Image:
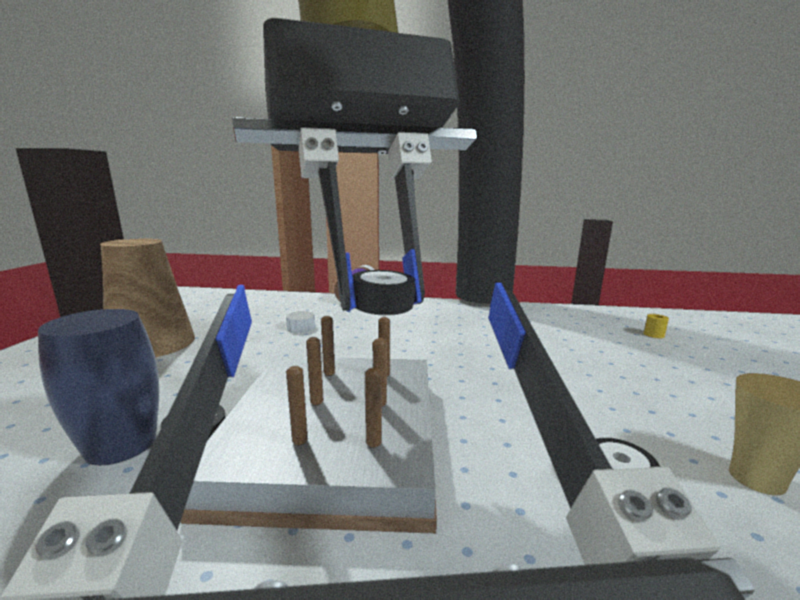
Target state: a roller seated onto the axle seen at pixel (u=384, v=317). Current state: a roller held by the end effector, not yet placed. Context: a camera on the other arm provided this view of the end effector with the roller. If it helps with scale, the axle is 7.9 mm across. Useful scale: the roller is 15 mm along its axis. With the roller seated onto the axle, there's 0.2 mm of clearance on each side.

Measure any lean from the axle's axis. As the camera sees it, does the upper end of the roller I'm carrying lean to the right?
Yes
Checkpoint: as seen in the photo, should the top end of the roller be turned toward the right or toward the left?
left
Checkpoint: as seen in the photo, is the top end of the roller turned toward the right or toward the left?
right
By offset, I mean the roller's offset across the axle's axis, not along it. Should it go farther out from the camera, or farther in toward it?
Farther out from the camera, 33.4 mm.
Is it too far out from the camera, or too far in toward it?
Too far in toward the camera, 33.4 mm.
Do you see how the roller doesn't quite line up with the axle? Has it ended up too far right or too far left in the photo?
It's ended up too far left.
